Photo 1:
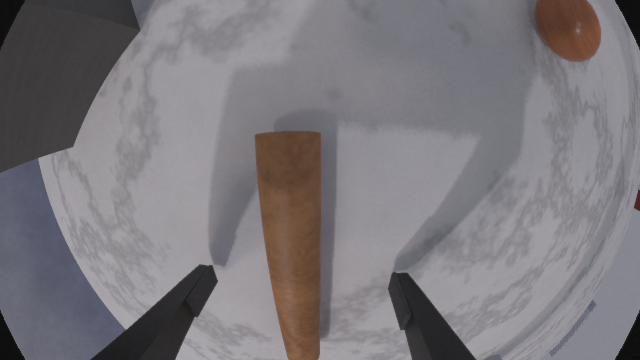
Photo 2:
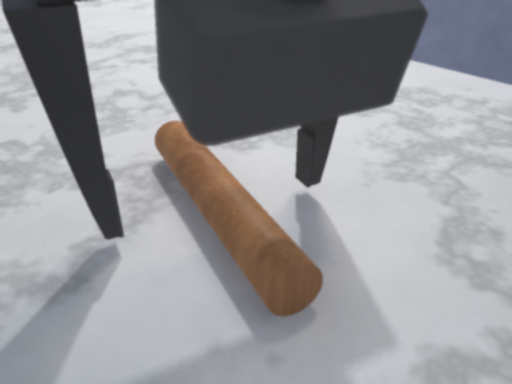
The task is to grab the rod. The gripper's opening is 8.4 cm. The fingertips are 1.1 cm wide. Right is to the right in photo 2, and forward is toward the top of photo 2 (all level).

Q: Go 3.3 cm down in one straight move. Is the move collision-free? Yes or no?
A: No
